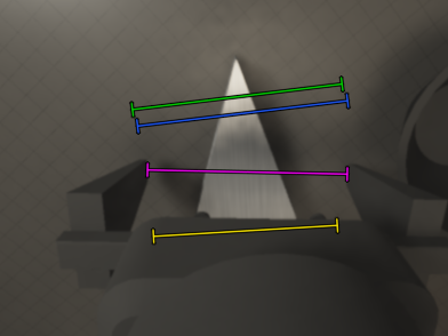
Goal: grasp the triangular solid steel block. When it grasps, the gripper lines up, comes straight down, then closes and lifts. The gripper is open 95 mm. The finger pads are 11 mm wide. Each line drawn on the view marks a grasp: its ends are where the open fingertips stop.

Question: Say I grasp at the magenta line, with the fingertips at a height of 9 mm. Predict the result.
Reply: It's held firmly, and lifts cleanly.
